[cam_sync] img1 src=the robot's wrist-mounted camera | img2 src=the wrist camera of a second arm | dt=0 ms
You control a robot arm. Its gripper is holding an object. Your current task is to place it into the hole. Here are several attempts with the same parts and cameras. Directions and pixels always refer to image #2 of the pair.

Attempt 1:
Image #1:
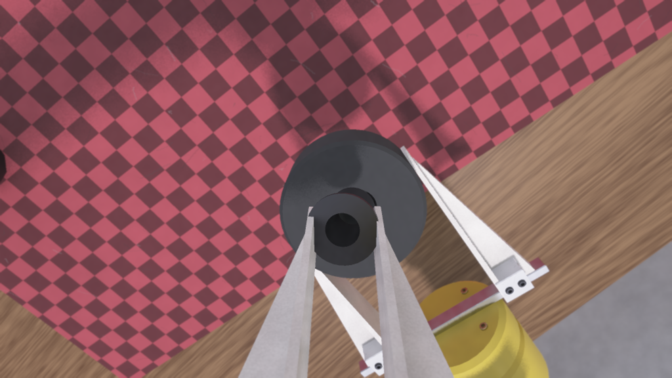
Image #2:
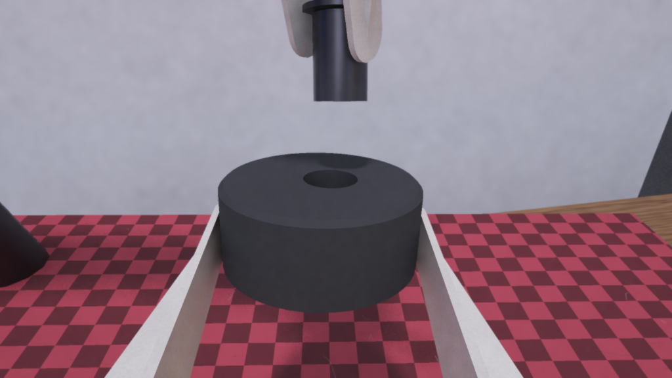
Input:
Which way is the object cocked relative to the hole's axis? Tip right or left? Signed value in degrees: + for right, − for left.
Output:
2
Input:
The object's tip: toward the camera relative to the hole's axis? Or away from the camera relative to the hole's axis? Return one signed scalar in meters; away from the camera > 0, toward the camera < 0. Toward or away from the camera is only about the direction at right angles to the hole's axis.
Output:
0.0091
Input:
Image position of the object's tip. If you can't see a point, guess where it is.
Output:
[340, 101]

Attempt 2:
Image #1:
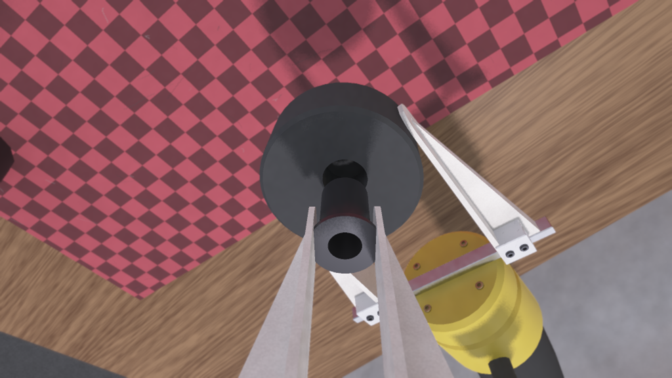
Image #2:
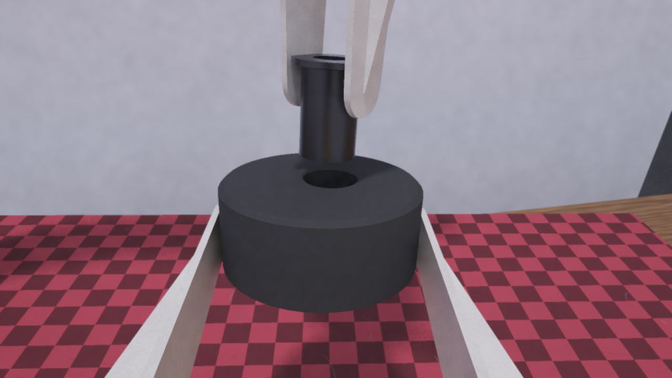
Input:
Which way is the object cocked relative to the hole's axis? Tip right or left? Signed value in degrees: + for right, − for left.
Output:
-2
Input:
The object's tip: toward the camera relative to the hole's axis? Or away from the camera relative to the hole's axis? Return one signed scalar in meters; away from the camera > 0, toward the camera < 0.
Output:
-0.0025
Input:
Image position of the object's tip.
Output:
[327, 153]
